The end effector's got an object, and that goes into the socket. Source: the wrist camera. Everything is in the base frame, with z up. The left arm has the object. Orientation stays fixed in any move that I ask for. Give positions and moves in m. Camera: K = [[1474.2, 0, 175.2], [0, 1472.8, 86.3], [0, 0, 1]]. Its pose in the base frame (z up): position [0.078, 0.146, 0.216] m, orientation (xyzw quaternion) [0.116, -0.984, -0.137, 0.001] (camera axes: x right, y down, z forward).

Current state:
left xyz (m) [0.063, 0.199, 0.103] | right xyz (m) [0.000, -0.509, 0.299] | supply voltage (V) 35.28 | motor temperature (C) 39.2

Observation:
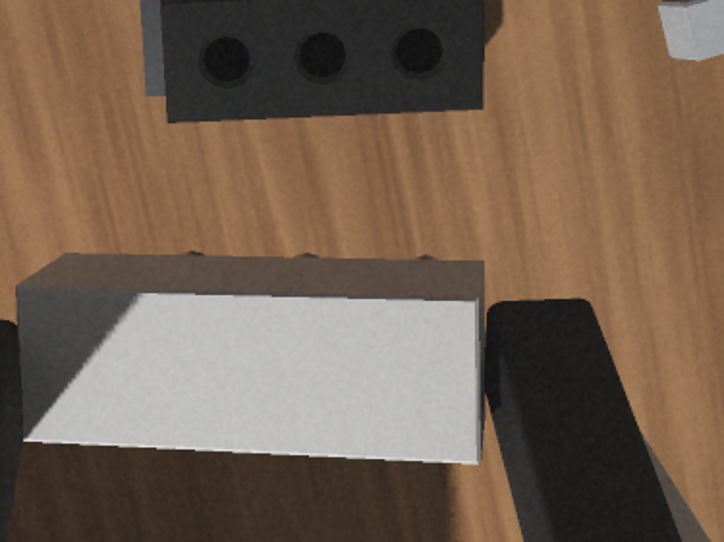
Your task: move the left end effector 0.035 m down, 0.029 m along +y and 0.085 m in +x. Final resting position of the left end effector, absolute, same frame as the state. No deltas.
[0.148, 0.228, 0.068]
